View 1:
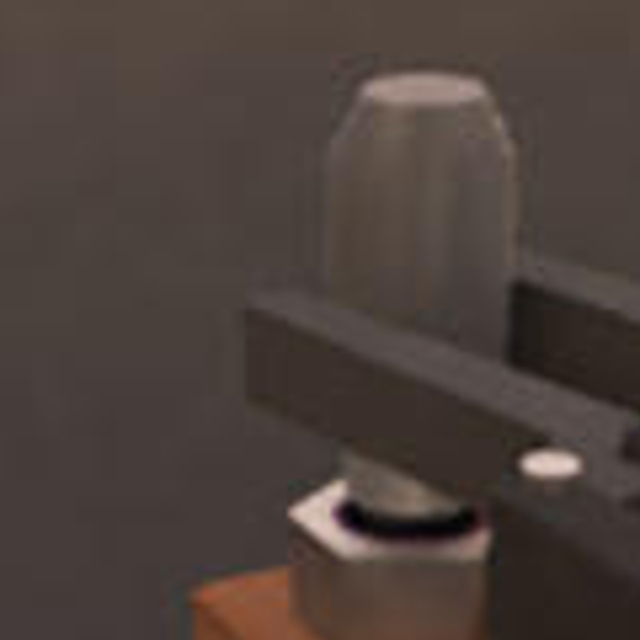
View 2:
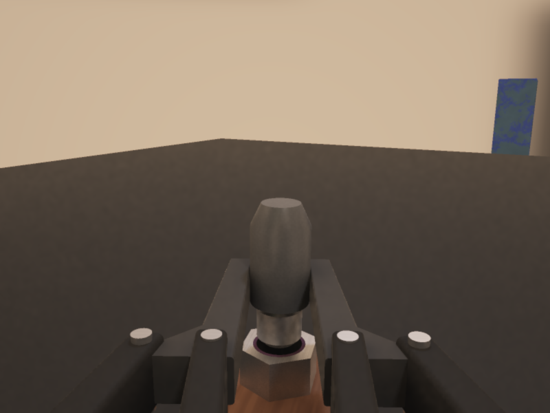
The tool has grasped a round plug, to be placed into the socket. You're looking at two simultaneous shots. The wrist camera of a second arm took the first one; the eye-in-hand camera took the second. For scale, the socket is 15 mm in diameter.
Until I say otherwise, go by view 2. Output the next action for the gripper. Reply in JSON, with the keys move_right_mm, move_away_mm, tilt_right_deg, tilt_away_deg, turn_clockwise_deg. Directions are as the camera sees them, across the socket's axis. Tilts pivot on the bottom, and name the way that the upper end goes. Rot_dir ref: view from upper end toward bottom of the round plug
{"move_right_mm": 0.1, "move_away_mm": 0.0, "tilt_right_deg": -1, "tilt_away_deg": 1, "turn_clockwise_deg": 0}
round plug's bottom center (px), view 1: (410, 504)
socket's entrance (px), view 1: (411, 514)
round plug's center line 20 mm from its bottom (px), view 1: (415, 331)
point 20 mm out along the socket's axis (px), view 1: (412, 341)
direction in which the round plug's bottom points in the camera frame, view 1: [0.05, 0.92, 0.38]
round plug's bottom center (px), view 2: (278, 339)
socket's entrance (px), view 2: (279, 343)
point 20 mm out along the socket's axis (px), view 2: (279, 285)
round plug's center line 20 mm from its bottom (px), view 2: (279, 282)
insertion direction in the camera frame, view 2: [0.00, 0.98, 0.21]
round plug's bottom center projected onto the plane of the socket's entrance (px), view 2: (278, 342)
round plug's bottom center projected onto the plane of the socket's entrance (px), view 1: (410, 514)
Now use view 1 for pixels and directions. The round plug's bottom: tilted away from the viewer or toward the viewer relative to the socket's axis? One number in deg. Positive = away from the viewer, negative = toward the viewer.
1
